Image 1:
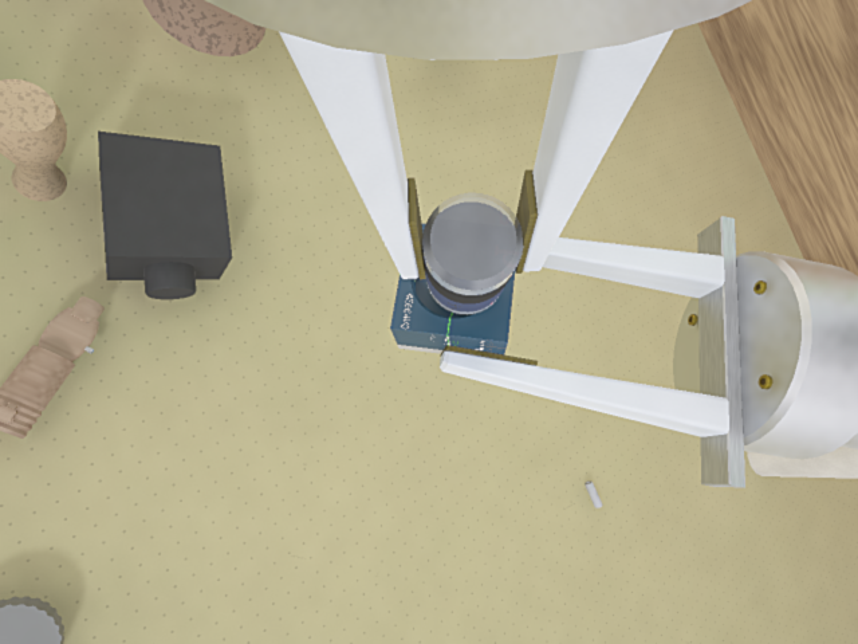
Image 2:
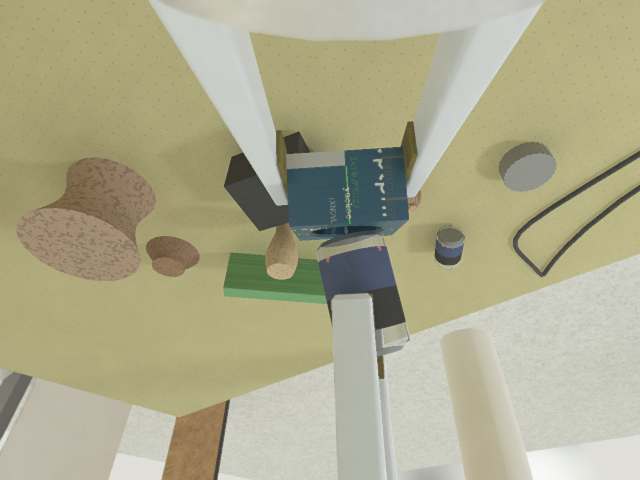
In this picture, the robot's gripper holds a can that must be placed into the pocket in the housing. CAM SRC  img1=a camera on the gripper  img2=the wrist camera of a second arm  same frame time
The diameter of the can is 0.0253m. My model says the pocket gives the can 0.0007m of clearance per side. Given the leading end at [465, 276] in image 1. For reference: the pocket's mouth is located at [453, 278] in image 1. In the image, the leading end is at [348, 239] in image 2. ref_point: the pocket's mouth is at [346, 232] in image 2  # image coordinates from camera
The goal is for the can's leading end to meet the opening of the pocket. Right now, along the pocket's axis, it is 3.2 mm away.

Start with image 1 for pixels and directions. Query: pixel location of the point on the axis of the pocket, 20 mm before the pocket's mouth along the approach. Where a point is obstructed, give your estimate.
[452, 251]
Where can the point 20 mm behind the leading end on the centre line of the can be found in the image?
[468, 260]
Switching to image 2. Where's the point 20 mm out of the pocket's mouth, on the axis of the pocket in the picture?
[349, 285]
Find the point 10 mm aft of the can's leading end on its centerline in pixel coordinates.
[354, 265]
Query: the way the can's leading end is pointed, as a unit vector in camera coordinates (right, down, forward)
[-0.22, -0.96, 0.19]
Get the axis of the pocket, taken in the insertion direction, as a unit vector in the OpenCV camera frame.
[-0.05, -0.99, 0.12]
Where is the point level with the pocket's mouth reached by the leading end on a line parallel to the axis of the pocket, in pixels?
[347, 230]
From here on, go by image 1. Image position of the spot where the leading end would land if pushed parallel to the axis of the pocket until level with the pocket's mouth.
[465, 280]
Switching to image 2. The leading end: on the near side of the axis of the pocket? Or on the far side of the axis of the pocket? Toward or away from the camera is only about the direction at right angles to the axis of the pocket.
near side
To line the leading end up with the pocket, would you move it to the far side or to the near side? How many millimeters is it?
4 mm to the far side
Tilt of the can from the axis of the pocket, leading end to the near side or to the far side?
far side
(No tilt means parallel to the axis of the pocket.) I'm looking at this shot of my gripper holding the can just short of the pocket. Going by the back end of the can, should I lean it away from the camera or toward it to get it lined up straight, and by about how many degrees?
Away from the camera, 3.3°
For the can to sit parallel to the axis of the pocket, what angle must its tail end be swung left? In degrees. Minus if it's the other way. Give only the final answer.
9.7
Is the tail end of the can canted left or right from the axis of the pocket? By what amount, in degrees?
9.7° right
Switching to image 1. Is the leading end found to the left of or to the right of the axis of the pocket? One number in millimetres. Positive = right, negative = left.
4
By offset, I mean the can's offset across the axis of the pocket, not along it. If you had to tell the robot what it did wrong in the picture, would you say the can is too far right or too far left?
I'd say it's too far right.
